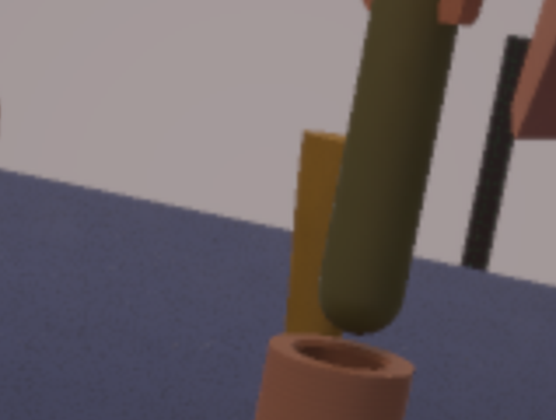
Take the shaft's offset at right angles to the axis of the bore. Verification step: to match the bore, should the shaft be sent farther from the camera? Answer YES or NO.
NO
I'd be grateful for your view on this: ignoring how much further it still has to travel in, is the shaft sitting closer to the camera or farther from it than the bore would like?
farther
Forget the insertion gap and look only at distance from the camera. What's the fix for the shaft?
Move it toward the camera.
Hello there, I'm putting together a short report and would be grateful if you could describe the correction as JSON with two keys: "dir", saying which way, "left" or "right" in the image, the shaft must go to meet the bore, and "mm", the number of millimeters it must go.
{"dir": "left", "mm": 1.3}
